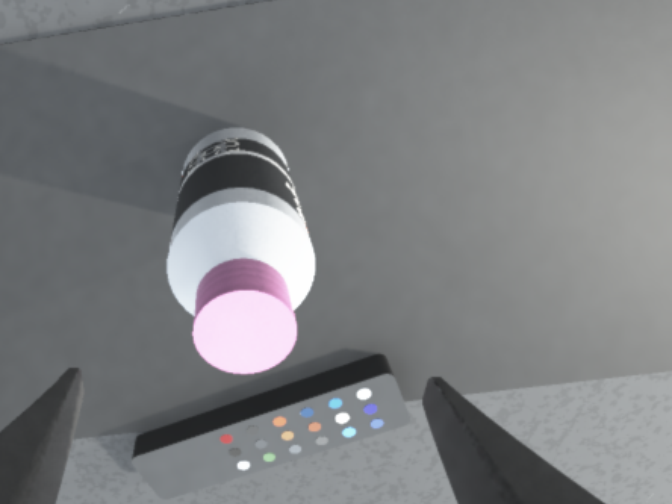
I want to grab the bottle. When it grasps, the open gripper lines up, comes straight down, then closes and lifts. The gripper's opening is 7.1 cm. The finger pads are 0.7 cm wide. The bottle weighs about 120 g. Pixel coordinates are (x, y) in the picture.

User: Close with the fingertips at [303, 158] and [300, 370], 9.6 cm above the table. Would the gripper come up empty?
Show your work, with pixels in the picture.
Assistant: Way in: clear.
The fingers overlap it by 1.7 cm from their tips.
They meet a corner or a slope.
That's too steep for friction to hold.
Answer: Yes
